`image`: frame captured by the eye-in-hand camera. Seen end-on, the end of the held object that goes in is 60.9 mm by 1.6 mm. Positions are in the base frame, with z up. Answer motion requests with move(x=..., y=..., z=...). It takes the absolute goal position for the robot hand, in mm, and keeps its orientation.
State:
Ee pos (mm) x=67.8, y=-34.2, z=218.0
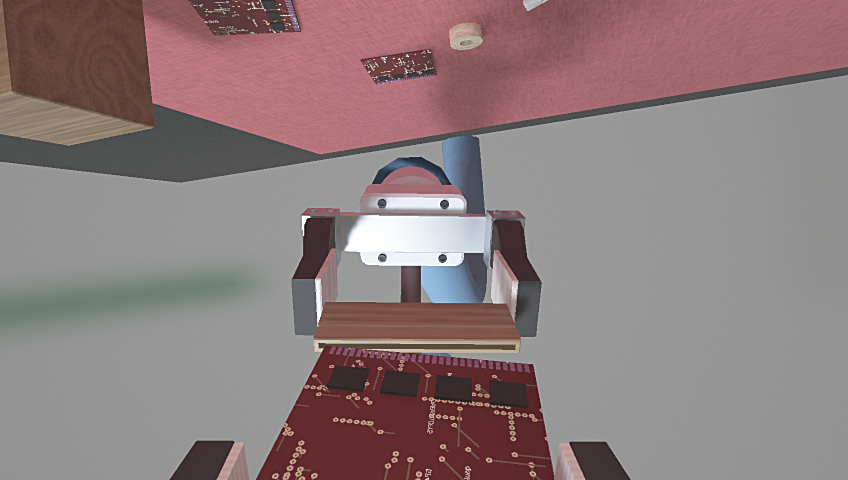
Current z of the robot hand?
218.0
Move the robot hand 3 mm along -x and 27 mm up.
move(x=64.8, y=-34.2, z=245.0)
